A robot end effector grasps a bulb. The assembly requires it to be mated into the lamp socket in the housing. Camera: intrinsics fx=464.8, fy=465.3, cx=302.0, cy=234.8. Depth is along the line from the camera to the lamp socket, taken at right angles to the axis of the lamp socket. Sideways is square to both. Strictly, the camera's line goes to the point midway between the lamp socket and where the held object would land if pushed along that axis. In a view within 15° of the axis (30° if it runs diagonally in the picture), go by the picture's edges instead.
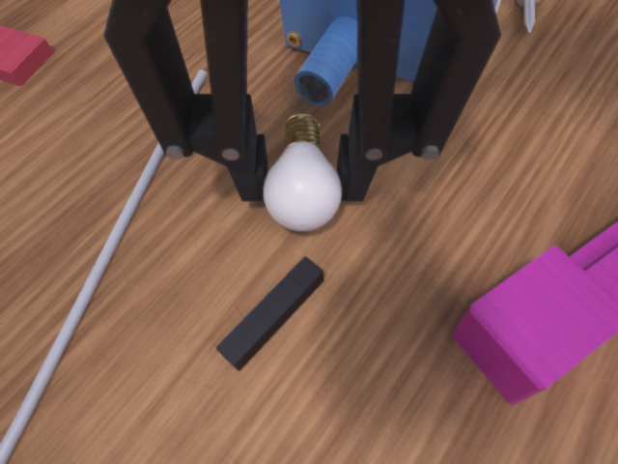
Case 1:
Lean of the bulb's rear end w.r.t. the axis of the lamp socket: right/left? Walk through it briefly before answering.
Leading end at (302, 124)
30 mm back along its center line: (302, 200)
If it were straight, that would be at (259, 191)
The difference has a component of 40.6 px right
At about 3.16 px/mm, that's 40.6 / 3.16 = 12.8 mm
Its rear end leans asin(12.8 / 30) = 25° that way, so its leading end points left
Answer: right
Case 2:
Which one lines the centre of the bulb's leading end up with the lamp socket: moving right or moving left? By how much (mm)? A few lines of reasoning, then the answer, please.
Leading end at (302, 124), lamp socket at (313, 89)
Gap along the axis ≈ 16.5 mm
Pushed straight in, it lands at (323, 91)
Its miss has a component of 10.0 px right
Scale that way ≈ 2.82 px/mm
Offset = 10.0 / 2.82 = 3.5 mm
Answer: 3.5 mm left
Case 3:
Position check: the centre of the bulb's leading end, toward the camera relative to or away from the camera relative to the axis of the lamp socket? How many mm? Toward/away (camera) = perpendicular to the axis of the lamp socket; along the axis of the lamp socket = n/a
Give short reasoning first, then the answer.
Leading end at (302, 124), lamp socket at (313, 89)
Gap along the axis ≈ 16.5 mm
Pushed straight in, it lands at (323, 91)
Its miss has a component of 3.6 px toward the camera
Scale that way ≈ 1.82 px/mm
Offset = 3.6 / 1.82 = 2.0 mm
Answer: 2.0 mm toward
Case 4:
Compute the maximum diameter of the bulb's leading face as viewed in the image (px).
33
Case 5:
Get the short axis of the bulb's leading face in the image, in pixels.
21
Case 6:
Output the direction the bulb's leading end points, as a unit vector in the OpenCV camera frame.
[0.00, -0.91, 0.42]
